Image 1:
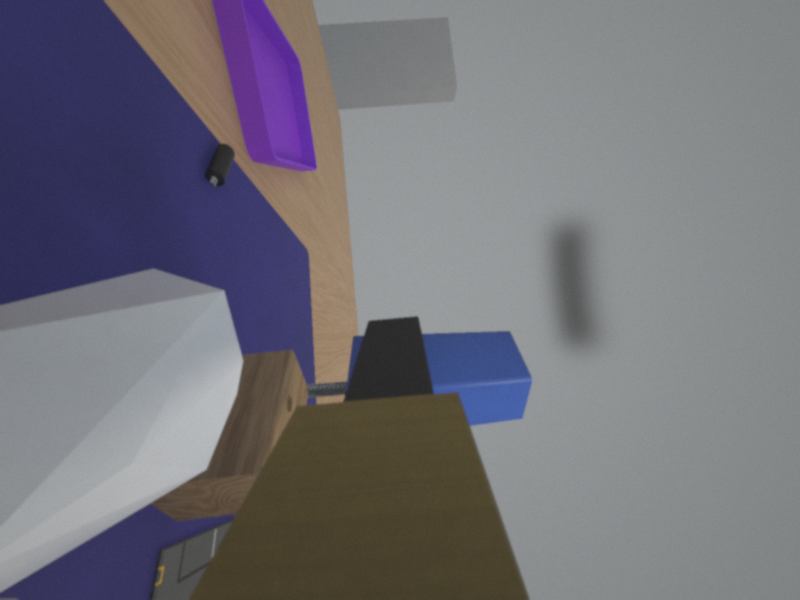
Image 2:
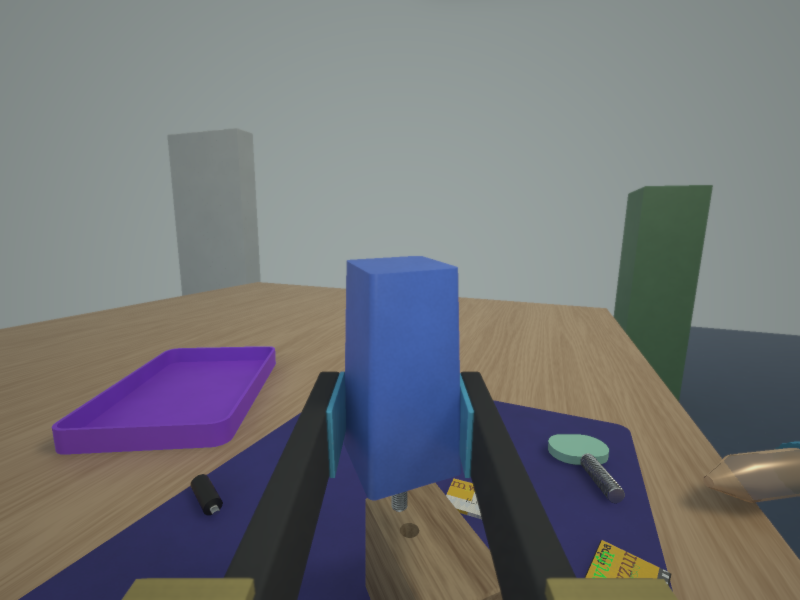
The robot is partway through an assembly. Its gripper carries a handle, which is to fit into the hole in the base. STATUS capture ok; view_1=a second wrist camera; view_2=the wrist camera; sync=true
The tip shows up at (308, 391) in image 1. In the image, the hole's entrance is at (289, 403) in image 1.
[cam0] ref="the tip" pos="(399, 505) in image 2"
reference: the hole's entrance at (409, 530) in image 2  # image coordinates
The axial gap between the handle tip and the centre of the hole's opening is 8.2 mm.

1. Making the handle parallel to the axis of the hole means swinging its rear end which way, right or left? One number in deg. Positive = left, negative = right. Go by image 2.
-1
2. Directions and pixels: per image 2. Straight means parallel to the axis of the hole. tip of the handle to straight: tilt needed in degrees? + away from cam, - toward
-4°
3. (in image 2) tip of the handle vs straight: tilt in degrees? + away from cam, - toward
+4°
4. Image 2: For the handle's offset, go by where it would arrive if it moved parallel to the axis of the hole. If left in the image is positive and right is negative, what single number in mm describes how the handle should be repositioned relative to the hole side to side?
-3.8 mm
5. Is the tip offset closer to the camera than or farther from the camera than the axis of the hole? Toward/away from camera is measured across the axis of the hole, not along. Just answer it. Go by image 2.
farther
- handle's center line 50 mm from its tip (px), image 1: (425, 381)
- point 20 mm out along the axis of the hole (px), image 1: (336, 398)
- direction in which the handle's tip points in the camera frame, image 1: [-1.00, 0.09, 0.03]
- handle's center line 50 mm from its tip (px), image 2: (399, 378)
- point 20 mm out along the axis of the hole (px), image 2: (410, 480)
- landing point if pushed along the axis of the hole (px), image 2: (399, 525)
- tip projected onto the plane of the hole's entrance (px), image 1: (289, 393)
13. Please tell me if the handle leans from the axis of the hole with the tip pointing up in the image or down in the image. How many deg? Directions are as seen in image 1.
up, 1°
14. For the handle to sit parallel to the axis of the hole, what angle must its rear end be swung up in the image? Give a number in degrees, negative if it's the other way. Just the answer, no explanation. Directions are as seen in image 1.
1
